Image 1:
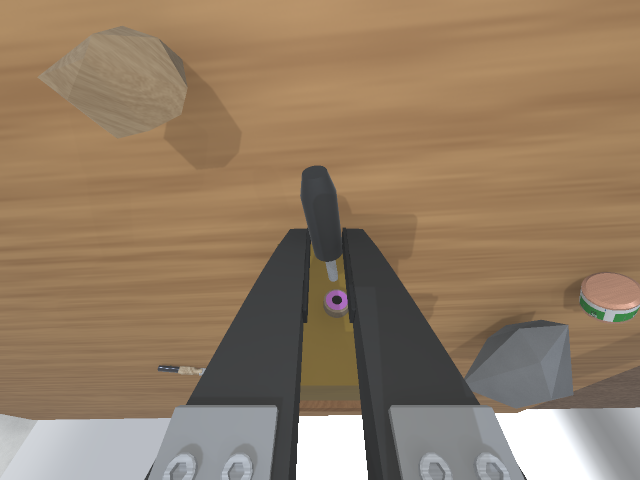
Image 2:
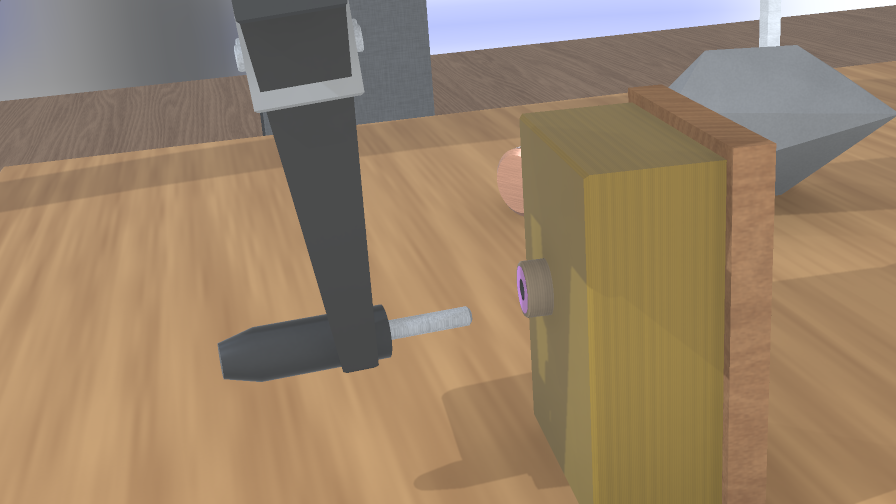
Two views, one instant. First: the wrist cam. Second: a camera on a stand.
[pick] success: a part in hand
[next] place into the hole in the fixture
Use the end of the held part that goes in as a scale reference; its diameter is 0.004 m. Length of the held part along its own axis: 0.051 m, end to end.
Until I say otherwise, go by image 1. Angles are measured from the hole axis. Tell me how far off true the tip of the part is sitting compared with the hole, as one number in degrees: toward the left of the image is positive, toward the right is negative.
-8°

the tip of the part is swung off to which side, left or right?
right

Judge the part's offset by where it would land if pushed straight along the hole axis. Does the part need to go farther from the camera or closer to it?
Closer to the camera, by 3.3 mm.

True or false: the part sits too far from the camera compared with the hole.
True

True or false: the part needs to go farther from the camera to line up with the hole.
False

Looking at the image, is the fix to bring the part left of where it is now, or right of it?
The fix is to bring it right.

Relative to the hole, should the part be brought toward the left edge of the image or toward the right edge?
It should be brought toward the right edge.

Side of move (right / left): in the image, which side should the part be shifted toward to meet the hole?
Right
